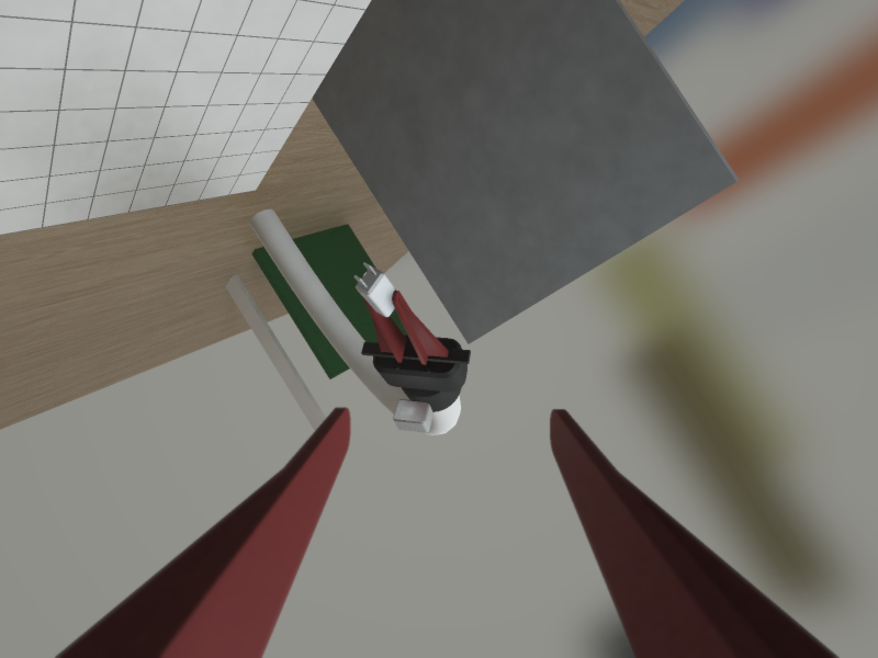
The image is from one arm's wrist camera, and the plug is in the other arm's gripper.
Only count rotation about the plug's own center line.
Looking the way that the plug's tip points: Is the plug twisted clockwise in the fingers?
no
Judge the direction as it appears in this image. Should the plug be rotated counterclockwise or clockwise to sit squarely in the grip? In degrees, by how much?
25 degrees counterclockwise
